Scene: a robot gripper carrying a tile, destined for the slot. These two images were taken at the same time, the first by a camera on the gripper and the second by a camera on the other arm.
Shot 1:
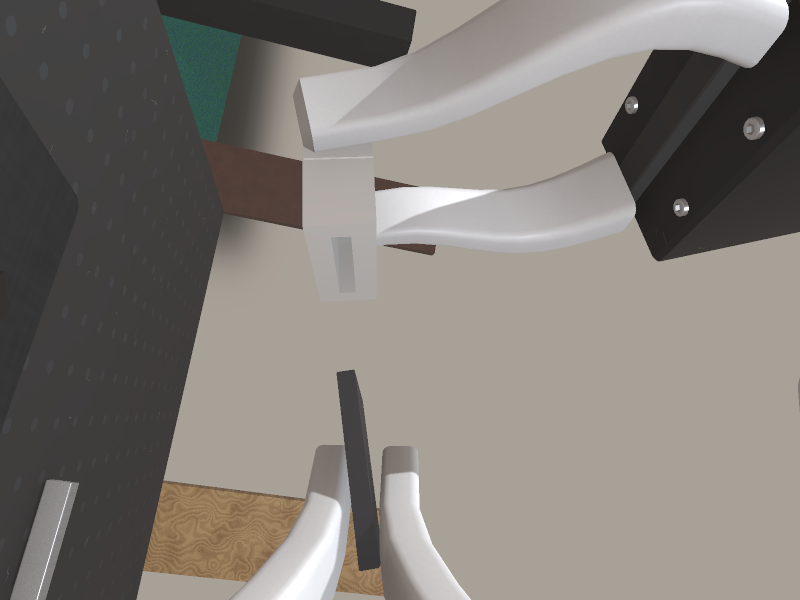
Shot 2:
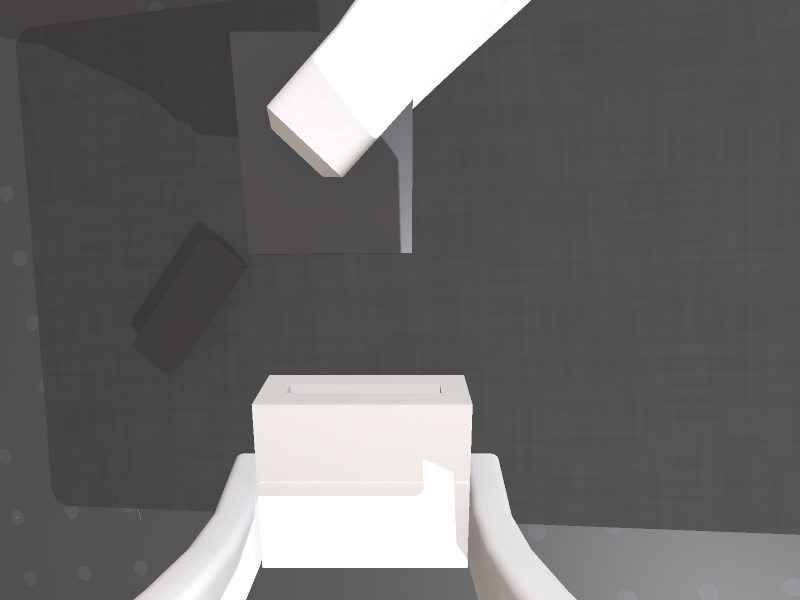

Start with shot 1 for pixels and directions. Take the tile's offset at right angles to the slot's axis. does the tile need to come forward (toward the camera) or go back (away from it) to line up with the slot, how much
forward, 5.5 mm
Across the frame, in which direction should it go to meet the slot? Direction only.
left
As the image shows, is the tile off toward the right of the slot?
Yes
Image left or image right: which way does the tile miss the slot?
Image right
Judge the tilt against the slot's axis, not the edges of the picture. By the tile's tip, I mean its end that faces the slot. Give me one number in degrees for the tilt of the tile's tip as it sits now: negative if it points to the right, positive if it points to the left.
+5°
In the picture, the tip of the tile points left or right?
left
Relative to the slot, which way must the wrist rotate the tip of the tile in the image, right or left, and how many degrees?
Right, 5 degrees
